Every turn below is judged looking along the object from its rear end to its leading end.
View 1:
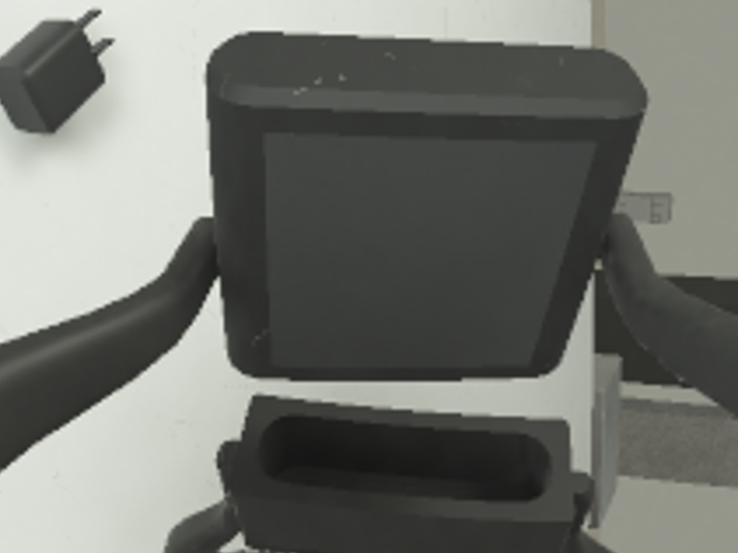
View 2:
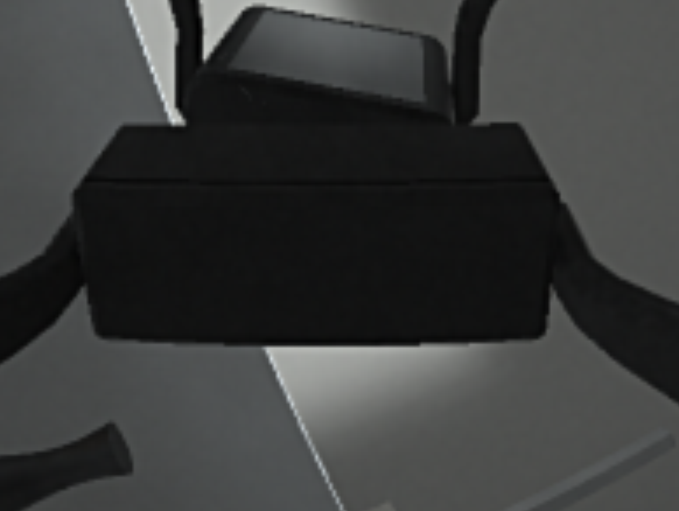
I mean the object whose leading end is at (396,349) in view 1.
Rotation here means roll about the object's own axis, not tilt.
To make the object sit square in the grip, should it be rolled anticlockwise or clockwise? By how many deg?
clockwise, 6°
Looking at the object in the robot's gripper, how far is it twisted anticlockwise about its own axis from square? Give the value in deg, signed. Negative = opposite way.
+6
